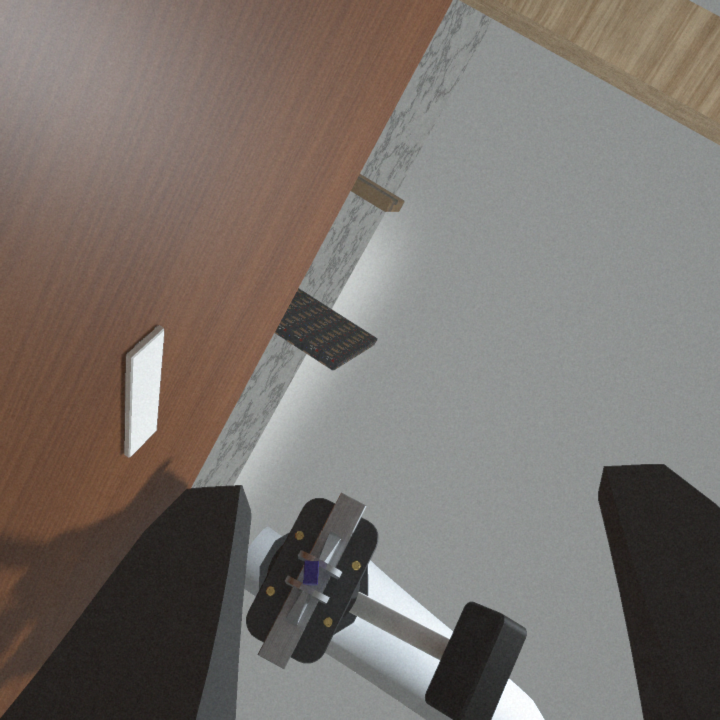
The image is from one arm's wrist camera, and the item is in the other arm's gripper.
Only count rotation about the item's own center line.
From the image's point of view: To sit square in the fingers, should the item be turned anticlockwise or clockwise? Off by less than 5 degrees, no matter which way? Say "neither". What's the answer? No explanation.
Clockwise
